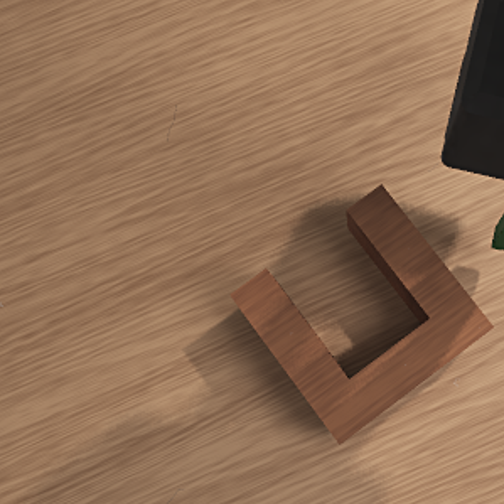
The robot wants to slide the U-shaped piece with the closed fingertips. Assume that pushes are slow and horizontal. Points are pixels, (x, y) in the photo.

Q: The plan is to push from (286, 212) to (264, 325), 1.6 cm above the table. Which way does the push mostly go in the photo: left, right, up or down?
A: down

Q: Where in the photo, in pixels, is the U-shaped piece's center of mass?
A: (369, 326)

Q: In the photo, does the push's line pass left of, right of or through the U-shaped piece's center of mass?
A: Left of it

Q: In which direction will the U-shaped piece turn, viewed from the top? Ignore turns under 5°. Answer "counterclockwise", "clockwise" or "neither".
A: counterclockwise
